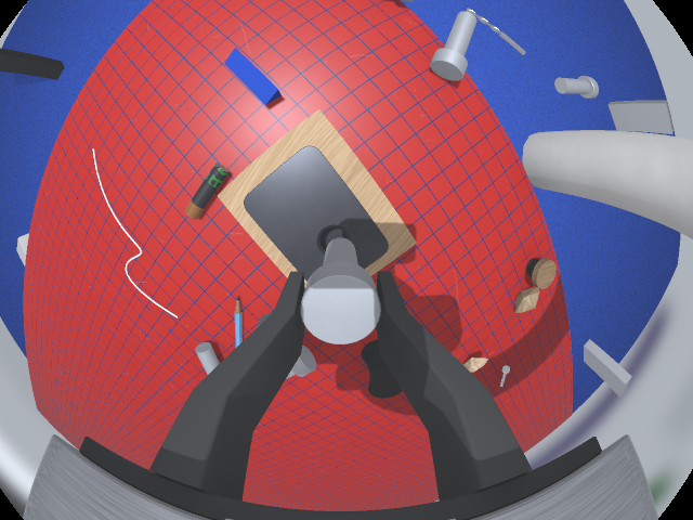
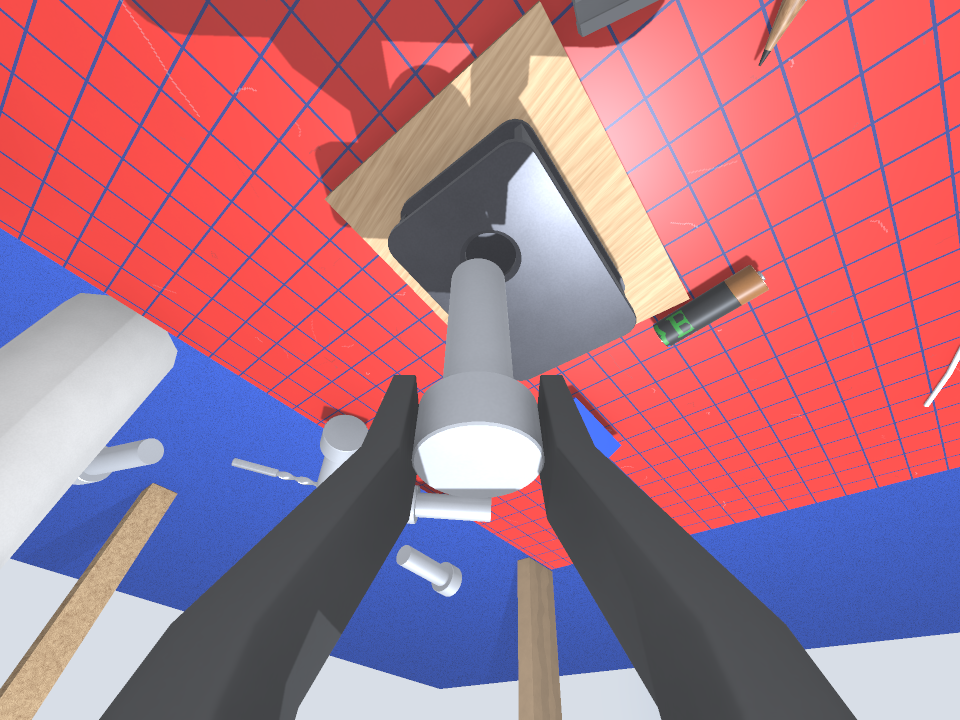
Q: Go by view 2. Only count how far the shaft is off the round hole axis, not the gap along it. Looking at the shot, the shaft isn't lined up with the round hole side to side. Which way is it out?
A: Left
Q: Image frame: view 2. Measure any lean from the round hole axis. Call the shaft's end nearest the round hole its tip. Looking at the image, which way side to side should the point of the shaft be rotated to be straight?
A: Right
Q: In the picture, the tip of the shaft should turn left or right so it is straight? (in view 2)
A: right
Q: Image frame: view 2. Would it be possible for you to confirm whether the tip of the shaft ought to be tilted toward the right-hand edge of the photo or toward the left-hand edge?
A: It ought to be tilted toward the right-hand edge.
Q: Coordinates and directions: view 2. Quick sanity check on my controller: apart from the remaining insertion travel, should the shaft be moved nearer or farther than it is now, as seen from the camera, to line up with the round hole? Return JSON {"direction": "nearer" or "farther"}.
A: {"direction": "farther"}
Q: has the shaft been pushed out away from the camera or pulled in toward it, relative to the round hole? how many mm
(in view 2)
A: pulled in toward the camera, 1.4 mm
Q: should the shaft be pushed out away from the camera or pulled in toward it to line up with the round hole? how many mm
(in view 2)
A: pushed out away from the camera, 1.4 mm
